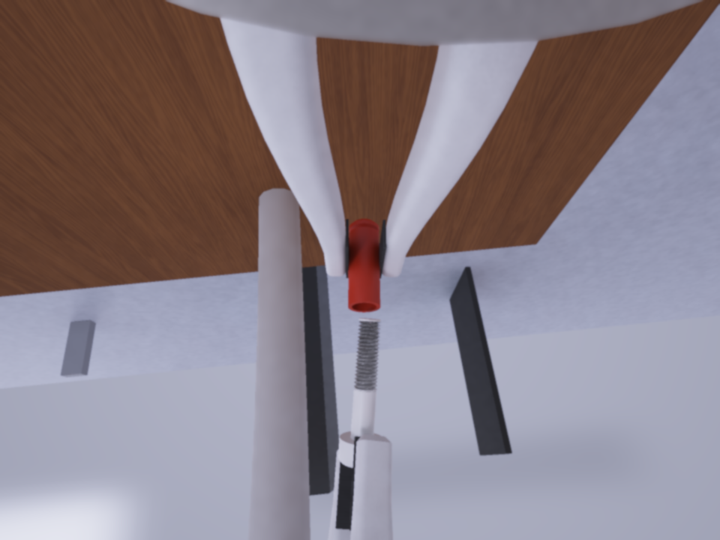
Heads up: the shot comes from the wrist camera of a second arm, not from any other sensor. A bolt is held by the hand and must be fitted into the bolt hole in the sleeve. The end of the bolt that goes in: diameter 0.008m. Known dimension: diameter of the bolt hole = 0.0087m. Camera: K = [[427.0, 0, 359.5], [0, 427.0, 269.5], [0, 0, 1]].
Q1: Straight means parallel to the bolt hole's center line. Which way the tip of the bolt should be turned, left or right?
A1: It should be turned to the left.

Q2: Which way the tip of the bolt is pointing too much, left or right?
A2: It points too much to the right.

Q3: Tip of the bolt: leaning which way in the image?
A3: Right

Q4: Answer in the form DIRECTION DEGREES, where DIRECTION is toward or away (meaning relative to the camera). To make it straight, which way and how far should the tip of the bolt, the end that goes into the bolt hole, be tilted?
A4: away 21

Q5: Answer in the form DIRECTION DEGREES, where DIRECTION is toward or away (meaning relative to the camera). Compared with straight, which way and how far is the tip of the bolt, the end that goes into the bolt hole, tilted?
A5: toward 21

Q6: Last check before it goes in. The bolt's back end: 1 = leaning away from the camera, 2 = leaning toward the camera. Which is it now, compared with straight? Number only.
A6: 1

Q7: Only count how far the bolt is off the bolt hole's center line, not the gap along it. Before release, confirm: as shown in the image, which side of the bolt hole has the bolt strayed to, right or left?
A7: Right

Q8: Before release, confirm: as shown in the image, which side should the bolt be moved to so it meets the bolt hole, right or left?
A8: Left
